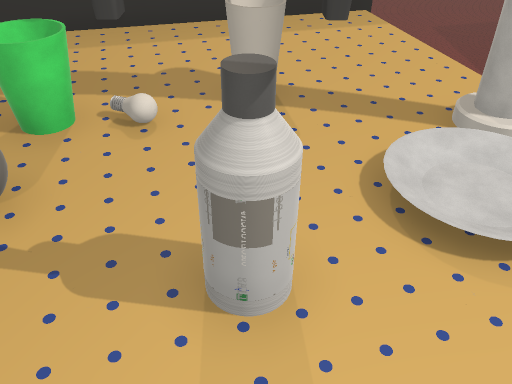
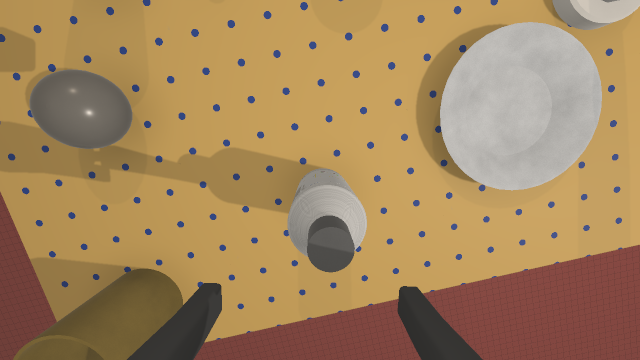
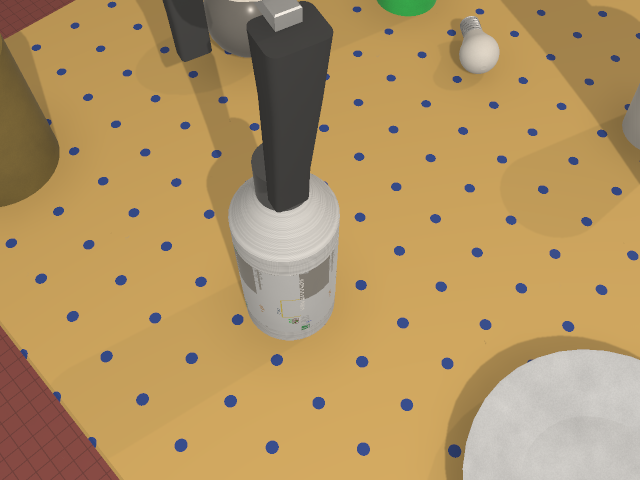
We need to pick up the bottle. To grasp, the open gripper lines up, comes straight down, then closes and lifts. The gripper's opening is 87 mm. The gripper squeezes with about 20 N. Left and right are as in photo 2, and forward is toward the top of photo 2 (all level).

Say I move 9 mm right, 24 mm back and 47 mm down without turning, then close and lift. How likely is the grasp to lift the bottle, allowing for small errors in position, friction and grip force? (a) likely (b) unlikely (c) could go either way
b

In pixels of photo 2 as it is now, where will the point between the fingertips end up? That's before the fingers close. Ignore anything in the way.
(324, 290)

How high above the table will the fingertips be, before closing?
136 mm

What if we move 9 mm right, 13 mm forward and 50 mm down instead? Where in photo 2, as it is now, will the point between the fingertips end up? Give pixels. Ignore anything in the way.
(325, 236)

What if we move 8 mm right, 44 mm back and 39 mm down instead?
(324, 324)

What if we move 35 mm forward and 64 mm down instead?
(311, 200)

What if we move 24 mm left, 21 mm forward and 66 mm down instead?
(279, 218)
